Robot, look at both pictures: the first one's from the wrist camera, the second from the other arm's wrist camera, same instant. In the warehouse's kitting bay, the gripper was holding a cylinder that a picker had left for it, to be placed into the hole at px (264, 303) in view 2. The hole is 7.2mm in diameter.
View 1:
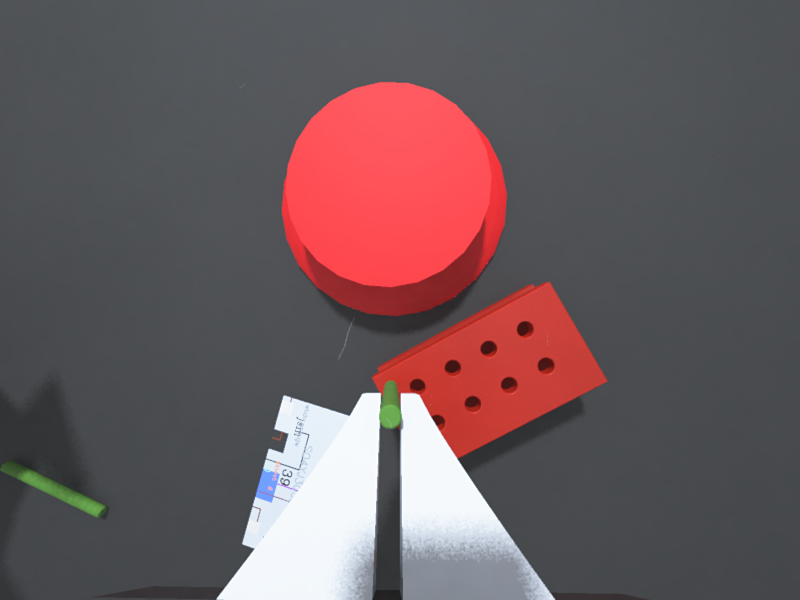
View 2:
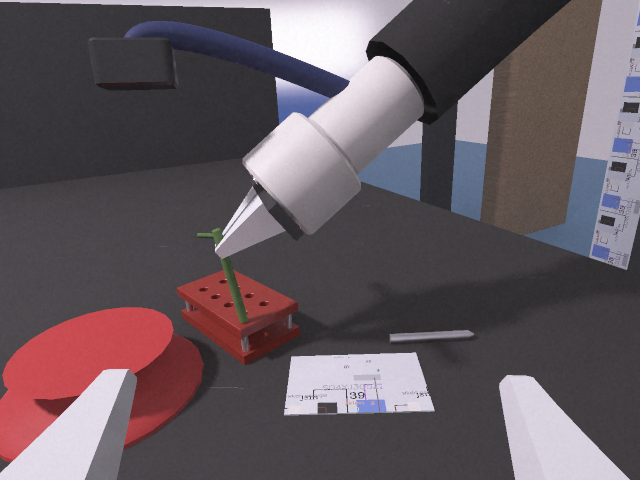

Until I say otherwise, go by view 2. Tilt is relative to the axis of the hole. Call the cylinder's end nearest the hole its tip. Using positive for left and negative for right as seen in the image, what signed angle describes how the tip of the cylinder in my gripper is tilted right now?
-9°
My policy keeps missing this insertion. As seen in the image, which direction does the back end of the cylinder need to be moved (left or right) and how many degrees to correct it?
Right, 9 degrees
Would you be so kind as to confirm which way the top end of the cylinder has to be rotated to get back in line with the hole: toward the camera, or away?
Toward
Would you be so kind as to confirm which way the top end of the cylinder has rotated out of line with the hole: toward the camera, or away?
Away
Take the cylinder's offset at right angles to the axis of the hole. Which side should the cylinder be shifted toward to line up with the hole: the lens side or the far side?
the far side
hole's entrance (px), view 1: (437, 423)
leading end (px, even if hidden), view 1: (390, 386)
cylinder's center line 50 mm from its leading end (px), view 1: (390, 405)
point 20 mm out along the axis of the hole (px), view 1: (440, 442)
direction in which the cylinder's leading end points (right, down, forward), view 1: [0.00, 0.17, 0.98]
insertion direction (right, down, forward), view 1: [0.08, 0.02, 1.00]
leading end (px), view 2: (244, 321)
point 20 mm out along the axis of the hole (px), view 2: (261, 278)
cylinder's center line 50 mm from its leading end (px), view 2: (223, 253)
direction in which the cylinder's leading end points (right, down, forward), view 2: [0.21, 0.93, 0.31]
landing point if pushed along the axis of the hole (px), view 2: (244, 322)
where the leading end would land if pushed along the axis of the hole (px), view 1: (391, 386)
